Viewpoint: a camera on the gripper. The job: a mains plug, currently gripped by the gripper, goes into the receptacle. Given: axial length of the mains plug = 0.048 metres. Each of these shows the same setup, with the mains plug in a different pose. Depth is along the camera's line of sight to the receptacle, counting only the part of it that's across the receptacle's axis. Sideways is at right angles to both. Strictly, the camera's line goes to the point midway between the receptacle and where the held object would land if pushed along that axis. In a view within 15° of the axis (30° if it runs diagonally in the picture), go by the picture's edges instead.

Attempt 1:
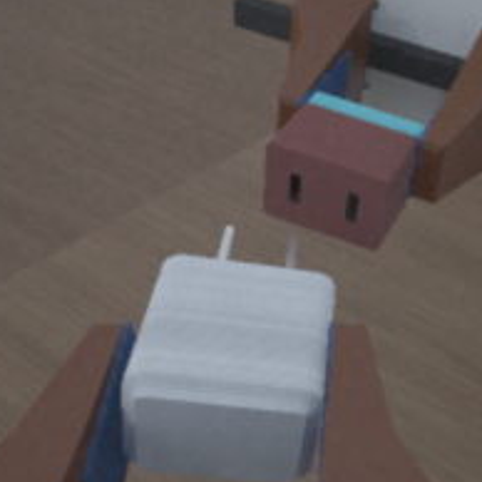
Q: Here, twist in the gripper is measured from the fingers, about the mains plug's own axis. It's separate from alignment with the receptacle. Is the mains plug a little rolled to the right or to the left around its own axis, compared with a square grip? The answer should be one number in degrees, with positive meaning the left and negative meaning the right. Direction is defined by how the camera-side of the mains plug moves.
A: -10.4
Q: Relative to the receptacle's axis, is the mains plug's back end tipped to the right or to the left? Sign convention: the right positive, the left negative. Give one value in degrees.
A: 17.9
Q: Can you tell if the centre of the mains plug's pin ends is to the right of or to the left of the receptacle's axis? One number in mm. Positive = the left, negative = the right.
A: 4

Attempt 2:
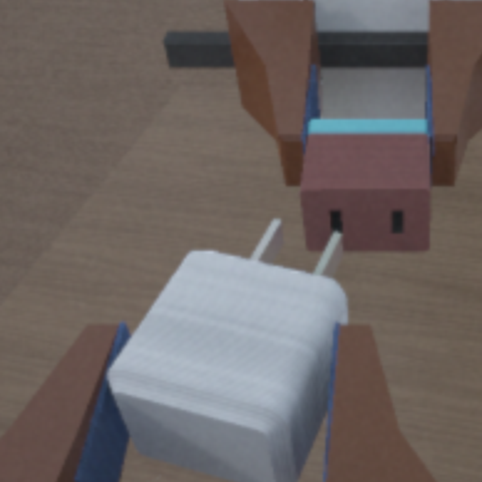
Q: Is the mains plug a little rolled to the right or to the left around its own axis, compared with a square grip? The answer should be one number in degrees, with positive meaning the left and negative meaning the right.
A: -0.1
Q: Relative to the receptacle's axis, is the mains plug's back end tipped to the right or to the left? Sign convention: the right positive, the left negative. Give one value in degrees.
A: -16.7
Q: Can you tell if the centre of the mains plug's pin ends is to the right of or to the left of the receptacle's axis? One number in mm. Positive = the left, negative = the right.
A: 11

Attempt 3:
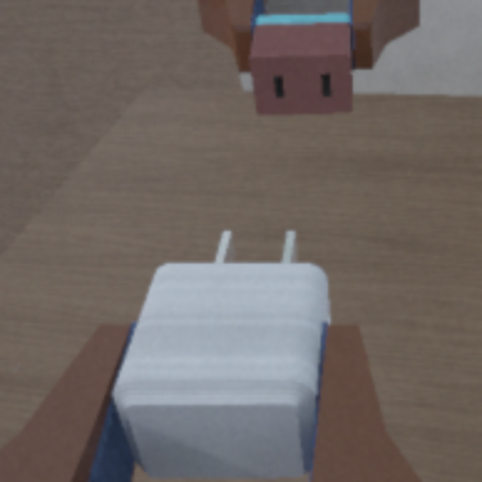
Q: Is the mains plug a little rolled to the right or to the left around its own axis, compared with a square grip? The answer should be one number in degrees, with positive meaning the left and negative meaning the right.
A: 0.0
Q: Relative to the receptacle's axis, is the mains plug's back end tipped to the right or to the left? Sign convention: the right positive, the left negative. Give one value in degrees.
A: -3.7
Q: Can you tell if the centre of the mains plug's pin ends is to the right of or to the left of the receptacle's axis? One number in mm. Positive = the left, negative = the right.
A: 6

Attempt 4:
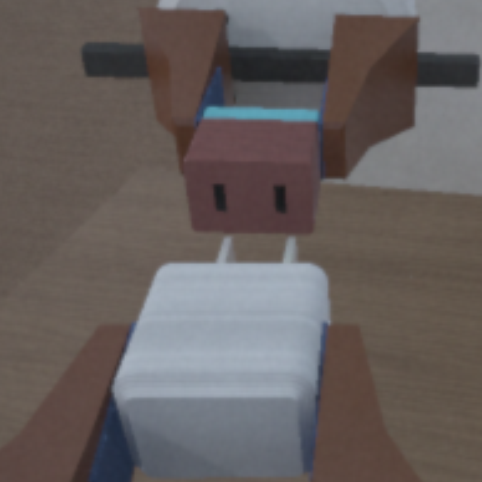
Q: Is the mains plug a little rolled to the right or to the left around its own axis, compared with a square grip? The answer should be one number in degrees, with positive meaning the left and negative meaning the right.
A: 0.0
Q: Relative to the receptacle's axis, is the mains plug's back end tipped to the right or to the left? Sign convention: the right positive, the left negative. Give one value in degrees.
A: 0.0
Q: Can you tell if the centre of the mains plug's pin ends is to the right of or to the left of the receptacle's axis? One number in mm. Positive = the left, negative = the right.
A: -5

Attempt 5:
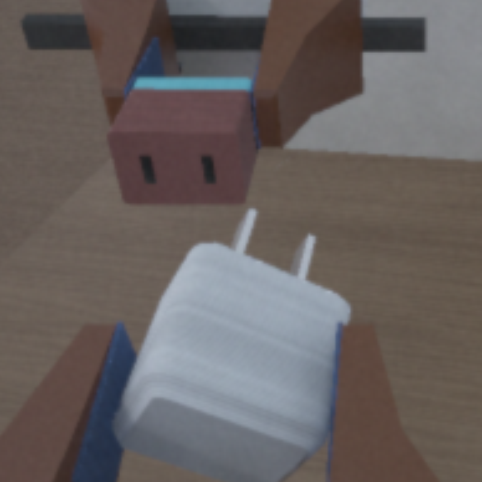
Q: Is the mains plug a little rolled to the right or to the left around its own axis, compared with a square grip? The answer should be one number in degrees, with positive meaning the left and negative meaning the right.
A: -29.5
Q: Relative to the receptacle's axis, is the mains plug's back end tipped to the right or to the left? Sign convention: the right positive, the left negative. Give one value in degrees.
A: -3.0
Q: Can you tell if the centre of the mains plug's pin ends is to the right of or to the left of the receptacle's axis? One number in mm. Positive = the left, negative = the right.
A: -22
